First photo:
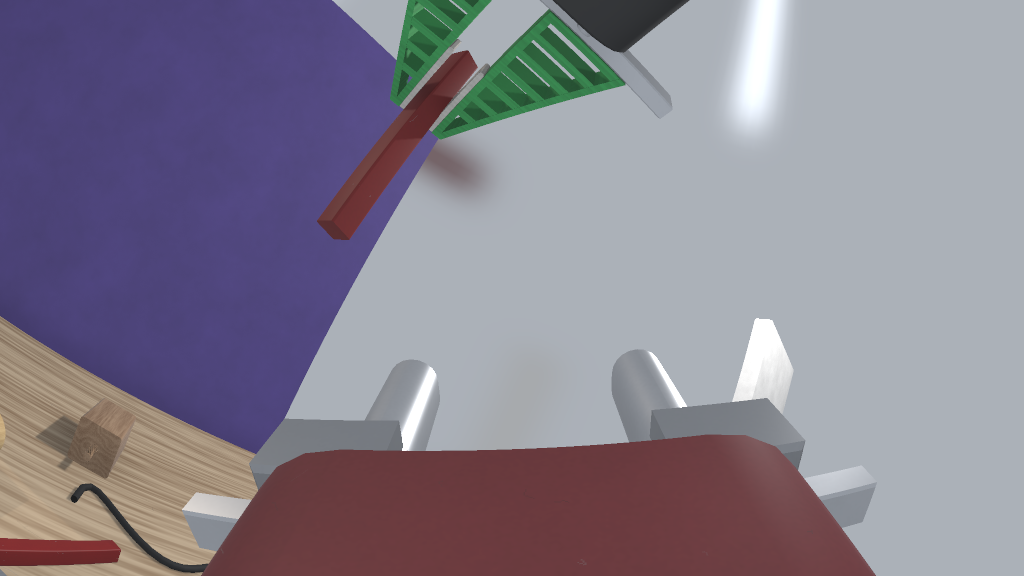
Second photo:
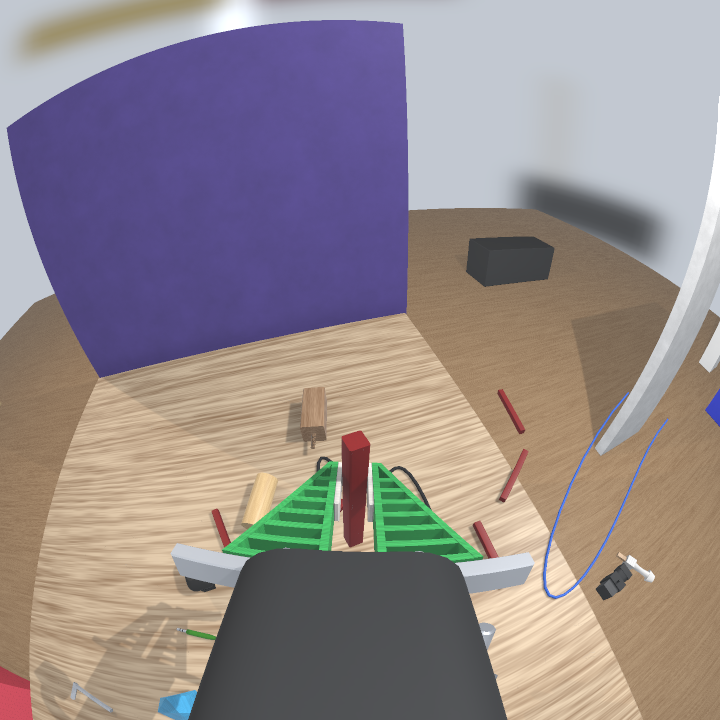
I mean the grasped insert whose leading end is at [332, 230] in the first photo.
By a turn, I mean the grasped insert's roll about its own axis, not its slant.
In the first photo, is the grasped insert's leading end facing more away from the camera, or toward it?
Toward
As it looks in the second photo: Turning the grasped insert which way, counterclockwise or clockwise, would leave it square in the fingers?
Clockwise
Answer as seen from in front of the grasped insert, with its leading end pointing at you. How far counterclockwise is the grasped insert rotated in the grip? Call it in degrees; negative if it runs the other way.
-27
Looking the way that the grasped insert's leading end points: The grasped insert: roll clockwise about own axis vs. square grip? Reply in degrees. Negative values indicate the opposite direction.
-27
